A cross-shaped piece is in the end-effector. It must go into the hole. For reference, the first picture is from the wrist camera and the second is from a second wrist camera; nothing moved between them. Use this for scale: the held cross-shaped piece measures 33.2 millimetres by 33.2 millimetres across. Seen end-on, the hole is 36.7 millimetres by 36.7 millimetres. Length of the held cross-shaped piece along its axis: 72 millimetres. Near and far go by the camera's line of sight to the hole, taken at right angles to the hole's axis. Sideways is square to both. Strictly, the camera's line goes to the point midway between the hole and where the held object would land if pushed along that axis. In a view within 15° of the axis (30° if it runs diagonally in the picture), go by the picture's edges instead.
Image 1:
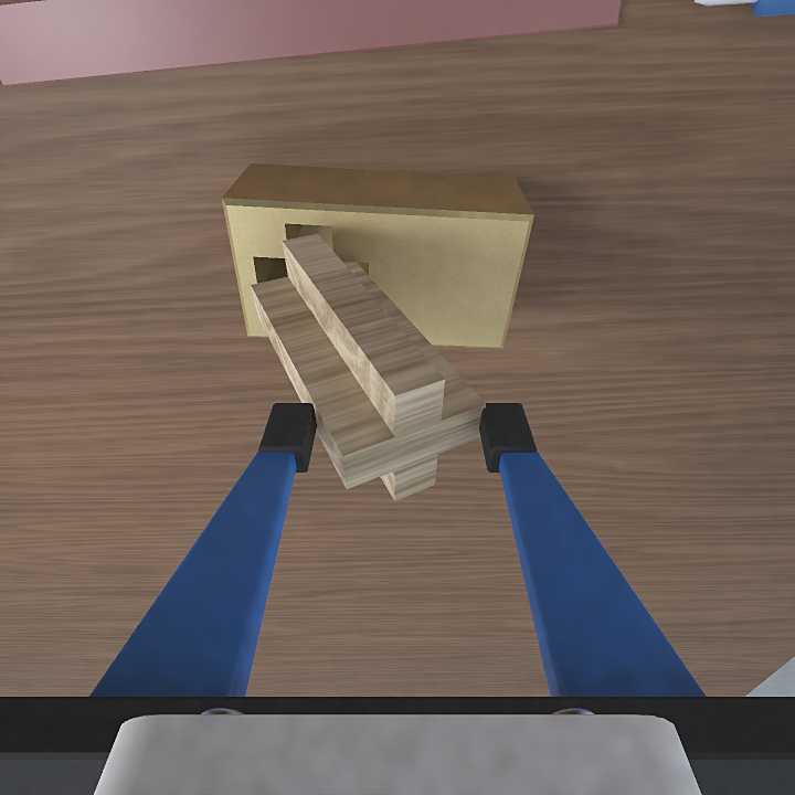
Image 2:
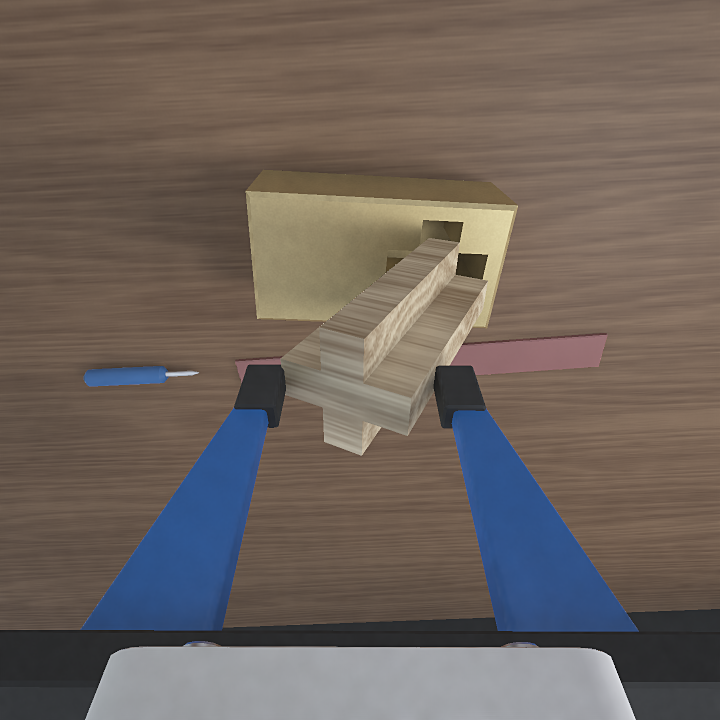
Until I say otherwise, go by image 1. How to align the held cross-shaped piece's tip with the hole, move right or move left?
right
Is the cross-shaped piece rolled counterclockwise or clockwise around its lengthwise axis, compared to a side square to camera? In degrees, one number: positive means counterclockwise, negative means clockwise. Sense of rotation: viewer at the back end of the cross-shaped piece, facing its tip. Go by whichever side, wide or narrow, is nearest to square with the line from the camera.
-24
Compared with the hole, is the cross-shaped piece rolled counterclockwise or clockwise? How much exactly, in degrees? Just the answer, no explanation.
counterclockwise, 3°
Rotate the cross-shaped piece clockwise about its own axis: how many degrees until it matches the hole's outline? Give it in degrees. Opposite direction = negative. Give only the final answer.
+3
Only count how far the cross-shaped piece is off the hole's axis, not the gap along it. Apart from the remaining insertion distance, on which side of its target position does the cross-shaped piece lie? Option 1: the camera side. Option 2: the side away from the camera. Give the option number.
1
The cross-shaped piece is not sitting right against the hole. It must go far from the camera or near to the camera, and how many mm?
Far from the camera, by 1.9 mm.
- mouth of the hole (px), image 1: (312, 280)
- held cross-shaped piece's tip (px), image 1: (307, 288)
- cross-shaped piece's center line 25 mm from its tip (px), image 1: (336, 330)
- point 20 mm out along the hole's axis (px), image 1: (302, 312)
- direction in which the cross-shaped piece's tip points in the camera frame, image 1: [-0.45, -0.61, 0.65]
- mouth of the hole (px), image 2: (435, 270)
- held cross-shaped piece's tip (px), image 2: (438, 286)
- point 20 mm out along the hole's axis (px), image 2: (444, 294)
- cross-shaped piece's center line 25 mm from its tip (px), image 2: (414, 314)
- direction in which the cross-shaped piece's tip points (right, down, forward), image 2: [0.45, -0.48, 0.76]
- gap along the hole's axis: 9.3 mm
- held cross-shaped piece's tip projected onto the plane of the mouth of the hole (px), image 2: (434, 275)
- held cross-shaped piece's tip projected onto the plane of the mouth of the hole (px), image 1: (311, 274)
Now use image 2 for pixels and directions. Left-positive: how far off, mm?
0.9 mm
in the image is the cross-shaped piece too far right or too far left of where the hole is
too far left
